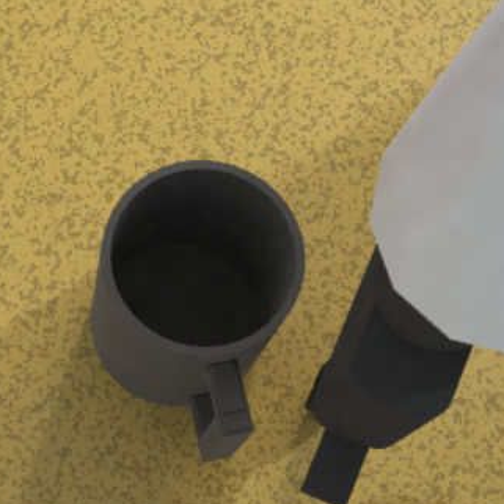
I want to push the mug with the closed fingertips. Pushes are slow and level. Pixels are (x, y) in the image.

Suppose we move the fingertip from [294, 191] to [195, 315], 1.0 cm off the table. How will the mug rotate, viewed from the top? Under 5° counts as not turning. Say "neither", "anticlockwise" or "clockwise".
neither
